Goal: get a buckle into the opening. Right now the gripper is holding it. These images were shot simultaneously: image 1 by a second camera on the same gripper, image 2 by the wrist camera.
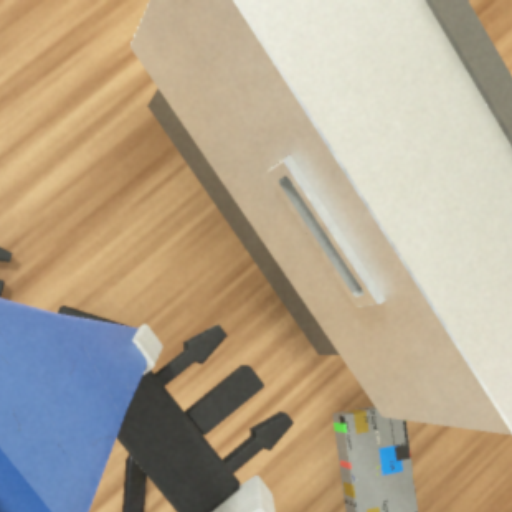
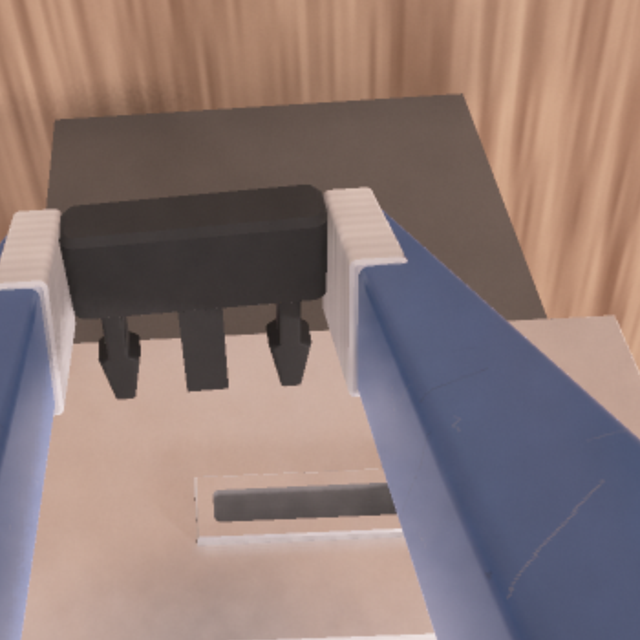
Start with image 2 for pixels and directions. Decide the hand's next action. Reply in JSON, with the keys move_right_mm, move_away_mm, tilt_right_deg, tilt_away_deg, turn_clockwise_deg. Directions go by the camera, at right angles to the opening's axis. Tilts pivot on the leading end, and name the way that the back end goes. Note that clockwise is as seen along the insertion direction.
{"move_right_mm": 15.9, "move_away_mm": -2.1, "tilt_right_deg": 2, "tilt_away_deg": -2, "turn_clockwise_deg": 1}
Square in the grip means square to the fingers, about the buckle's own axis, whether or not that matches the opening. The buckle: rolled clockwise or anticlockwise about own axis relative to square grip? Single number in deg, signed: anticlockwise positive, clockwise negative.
0
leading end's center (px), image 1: (254, 374)
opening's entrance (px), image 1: (321, 237)
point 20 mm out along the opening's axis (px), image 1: (252, 290)
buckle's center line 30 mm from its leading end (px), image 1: (150, 459)
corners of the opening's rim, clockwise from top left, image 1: (277, 180), (286, 174), (365, 294), (354, 296)
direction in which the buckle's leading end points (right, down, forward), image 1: [0.77, -0.63, 0.13]
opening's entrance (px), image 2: (307, 501)
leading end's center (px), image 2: (207, 378)
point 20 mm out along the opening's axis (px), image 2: (311, 430)
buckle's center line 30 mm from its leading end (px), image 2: (192, 226)
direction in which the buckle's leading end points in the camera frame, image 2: [0.11, 0.74, 0.66]
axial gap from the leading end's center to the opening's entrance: 30 mm
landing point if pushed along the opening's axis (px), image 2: (213, 488)
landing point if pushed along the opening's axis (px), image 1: (353, 296)
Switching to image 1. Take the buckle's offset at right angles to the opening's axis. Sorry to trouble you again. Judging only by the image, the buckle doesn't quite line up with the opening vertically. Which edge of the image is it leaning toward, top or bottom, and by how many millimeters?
Bottom, 15 mm
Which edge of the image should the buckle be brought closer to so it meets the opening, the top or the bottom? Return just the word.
top
